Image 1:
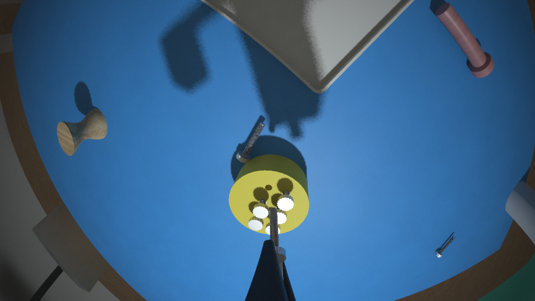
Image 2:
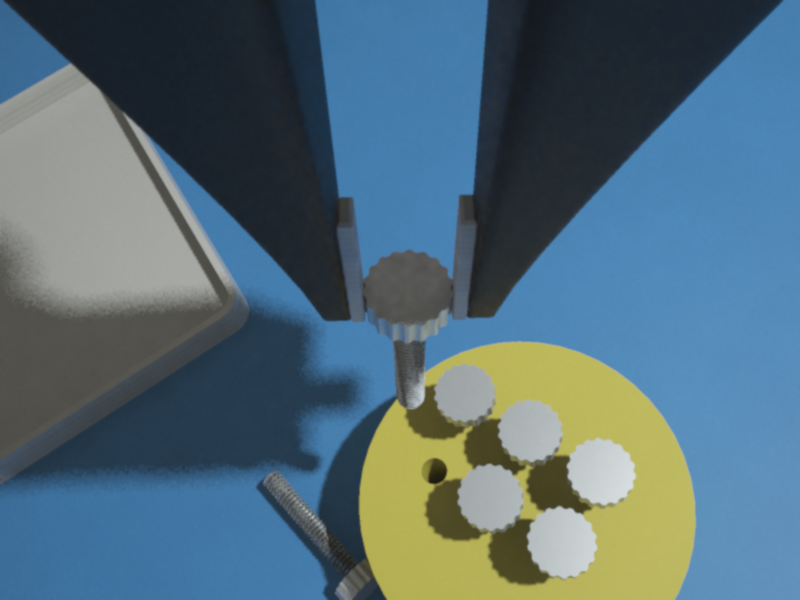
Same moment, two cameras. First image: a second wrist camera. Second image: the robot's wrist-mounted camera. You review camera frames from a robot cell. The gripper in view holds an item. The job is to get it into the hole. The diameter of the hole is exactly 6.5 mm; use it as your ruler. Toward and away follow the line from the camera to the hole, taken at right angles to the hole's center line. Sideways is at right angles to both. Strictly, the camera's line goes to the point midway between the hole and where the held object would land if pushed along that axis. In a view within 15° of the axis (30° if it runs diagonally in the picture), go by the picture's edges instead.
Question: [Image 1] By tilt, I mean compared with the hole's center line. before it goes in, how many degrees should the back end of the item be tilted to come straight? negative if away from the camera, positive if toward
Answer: +6°

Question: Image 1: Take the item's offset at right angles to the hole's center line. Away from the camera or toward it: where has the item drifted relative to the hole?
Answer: Toward it

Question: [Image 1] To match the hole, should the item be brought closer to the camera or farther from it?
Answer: Farther

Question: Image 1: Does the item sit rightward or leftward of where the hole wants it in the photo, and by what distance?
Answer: Rightward, 7.3 mm

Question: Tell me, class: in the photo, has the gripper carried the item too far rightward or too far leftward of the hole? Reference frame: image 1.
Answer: It has carried it too far rightward.

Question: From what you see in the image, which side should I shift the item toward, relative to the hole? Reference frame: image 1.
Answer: The left

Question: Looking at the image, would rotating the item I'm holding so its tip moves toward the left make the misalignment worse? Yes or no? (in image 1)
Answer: Yes

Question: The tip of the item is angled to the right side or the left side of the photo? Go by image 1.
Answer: It is angled to the left side.

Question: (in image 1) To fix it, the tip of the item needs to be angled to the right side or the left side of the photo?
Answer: It needs to be angled to the right side.
